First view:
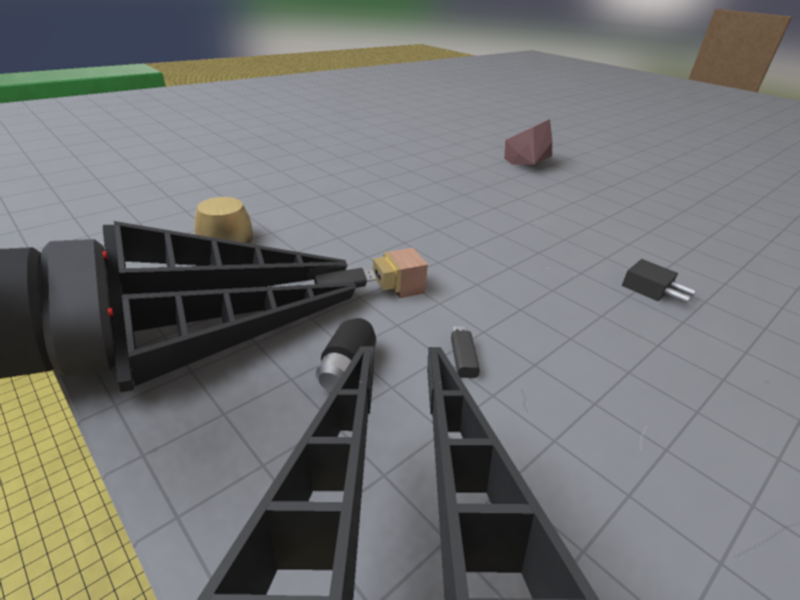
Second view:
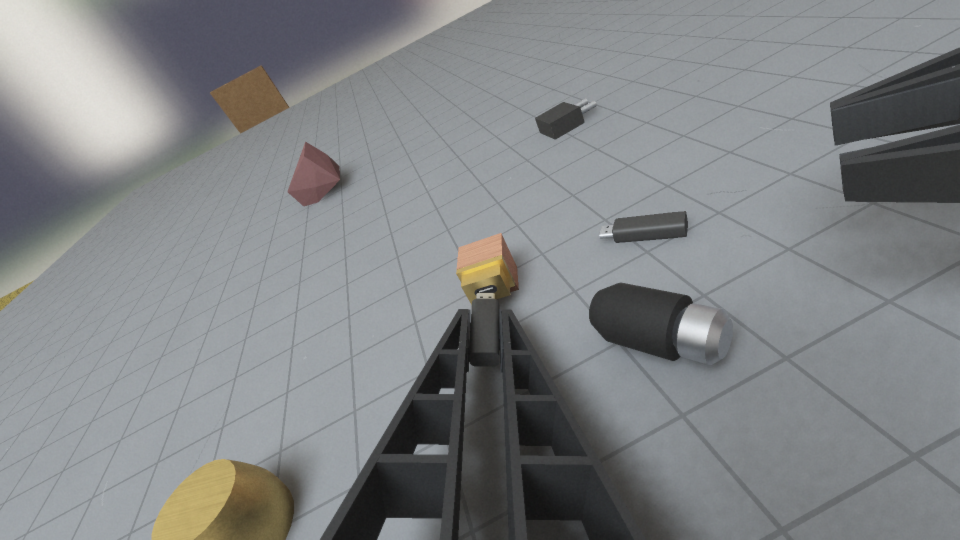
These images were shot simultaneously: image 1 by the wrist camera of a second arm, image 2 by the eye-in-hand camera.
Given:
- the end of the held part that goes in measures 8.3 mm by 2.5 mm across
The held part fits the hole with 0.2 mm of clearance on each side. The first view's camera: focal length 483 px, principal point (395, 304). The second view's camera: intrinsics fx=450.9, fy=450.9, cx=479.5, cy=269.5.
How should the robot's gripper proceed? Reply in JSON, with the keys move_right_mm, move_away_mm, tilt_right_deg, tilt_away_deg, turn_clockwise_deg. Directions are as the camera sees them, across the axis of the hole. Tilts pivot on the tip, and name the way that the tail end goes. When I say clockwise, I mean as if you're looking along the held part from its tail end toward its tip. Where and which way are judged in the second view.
{"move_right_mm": 0.0, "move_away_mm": 0.0, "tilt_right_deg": 0, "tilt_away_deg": 0, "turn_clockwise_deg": -23}
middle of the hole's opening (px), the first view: (377, 274)
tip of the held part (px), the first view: (374, 275)
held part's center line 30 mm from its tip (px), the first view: (329, 282)
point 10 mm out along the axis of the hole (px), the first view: (363, 277)
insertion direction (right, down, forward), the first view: [0.92, -0.19, 0.35]
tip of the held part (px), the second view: (485, 294)
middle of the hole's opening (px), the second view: (485, 290)
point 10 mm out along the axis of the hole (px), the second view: (485, 305)
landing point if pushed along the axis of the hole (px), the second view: (485, 290)
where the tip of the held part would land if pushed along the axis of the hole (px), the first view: (377, 274)
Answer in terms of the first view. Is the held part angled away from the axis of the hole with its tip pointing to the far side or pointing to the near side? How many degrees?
0°
